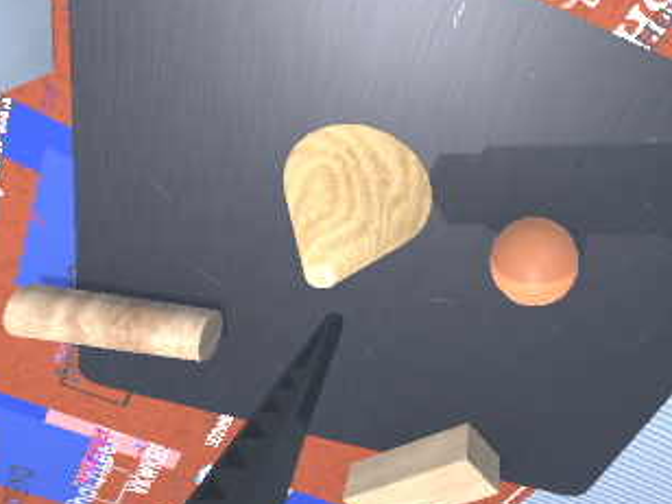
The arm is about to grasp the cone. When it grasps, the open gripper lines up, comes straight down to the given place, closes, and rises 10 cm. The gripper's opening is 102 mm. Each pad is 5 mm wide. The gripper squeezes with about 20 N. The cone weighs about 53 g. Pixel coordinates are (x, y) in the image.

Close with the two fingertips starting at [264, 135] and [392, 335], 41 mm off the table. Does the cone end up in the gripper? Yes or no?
Yes
